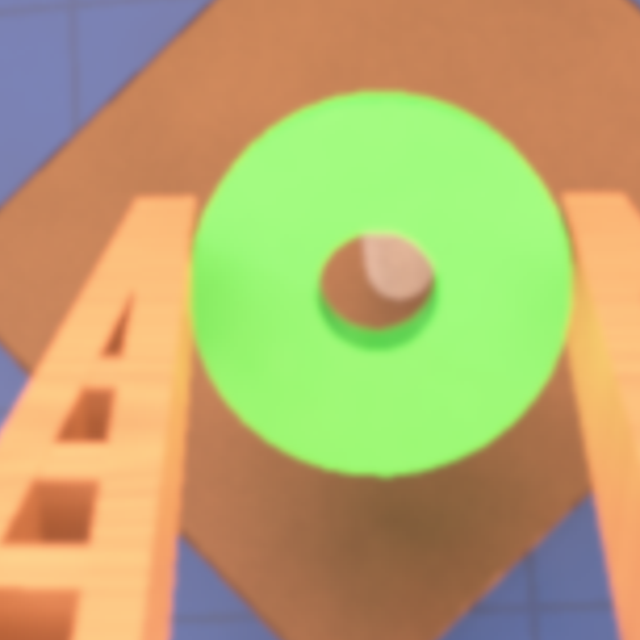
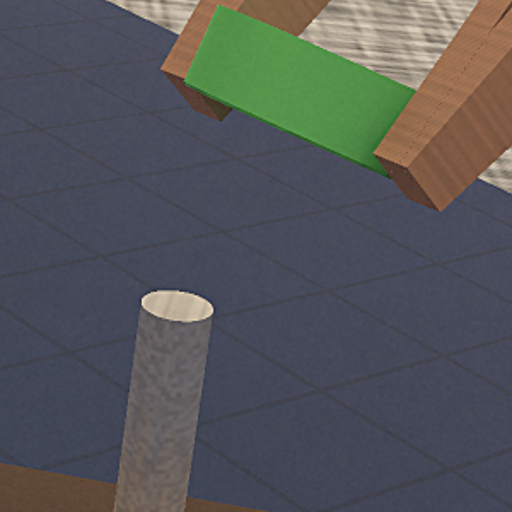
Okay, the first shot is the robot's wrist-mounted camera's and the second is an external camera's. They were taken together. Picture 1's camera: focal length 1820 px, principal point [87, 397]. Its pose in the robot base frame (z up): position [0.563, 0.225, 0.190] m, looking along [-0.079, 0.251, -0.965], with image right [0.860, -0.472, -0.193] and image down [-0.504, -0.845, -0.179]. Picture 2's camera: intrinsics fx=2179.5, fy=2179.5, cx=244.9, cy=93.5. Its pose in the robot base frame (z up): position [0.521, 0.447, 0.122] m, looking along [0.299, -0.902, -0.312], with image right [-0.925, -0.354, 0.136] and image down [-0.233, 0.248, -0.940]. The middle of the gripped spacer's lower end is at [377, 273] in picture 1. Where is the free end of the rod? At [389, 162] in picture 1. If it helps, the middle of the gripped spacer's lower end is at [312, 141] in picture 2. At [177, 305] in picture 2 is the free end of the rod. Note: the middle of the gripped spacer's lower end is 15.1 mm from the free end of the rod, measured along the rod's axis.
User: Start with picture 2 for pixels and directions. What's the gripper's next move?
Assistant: Tilt the gripped spacer's upper end 16° left and 18° towards the camera, pivoting on its lower end. Move the gripped spacer 10.4 mm left and 8.7 mm towards the camera. Then guide it straight on.
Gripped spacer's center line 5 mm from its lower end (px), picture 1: [377, 284]
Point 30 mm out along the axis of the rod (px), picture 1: [374, 32]
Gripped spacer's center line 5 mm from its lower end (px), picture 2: [333, 94]
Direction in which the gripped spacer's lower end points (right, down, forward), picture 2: [-0.41, 0.91, 0.01]
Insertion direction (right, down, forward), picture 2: [-0.14, 0.94, 0.31]
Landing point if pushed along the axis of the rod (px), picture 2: [289, 285]
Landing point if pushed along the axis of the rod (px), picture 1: [384, 317]
